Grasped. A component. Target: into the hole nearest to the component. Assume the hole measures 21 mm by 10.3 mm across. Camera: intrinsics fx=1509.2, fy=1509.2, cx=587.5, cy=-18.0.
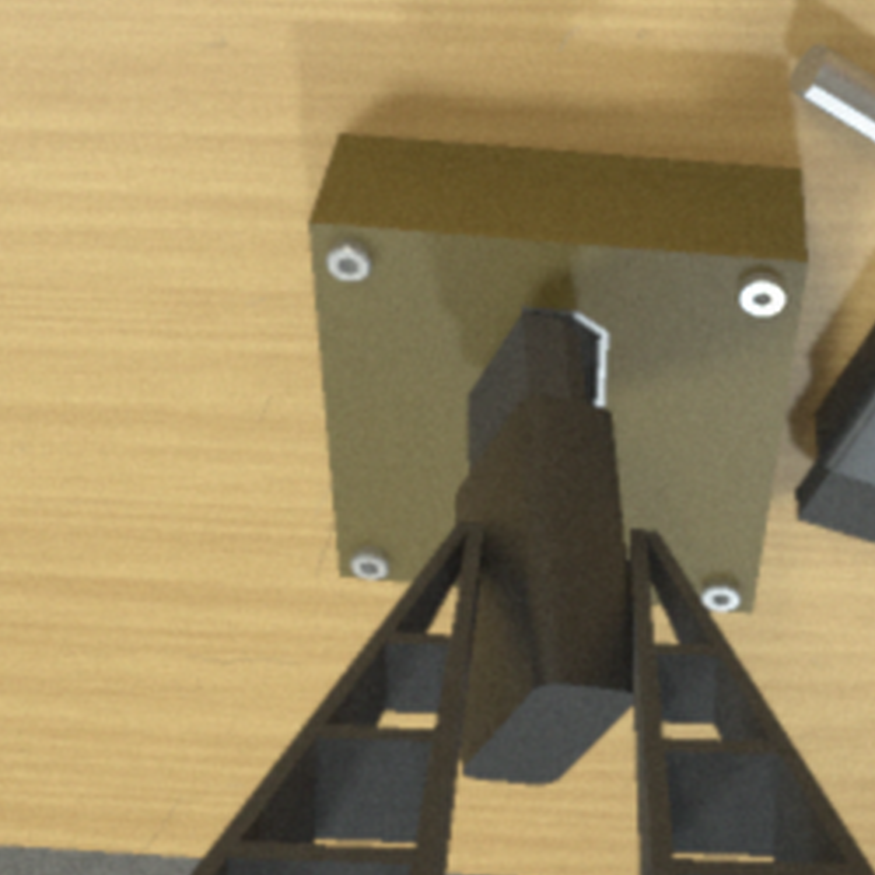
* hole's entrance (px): (562, 367)
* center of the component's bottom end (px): (527, 360)
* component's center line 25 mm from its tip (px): (536, 528)
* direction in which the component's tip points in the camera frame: [-0.08, -0.66, 0.75]
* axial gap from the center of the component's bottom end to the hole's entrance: 2.9 mm
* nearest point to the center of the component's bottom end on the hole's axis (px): (561, 383)
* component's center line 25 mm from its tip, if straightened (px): (505, 512)
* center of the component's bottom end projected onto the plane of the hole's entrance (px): (529, 344)
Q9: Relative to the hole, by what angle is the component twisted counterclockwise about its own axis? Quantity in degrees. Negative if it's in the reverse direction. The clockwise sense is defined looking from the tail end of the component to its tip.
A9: -22.2
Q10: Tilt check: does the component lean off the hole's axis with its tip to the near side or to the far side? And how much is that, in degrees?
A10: 7.2° to the near side
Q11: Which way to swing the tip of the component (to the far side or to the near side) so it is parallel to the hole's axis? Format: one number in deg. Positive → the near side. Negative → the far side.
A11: -7.2
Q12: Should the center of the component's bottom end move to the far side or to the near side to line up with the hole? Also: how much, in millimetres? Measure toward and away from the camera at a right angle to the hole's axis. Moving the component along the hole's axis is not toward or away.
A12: 3.7 mm to the far side
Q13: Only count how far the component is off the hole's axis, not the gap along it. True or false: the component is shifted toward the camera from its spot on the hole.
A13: True
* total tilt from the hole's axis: 11.9°
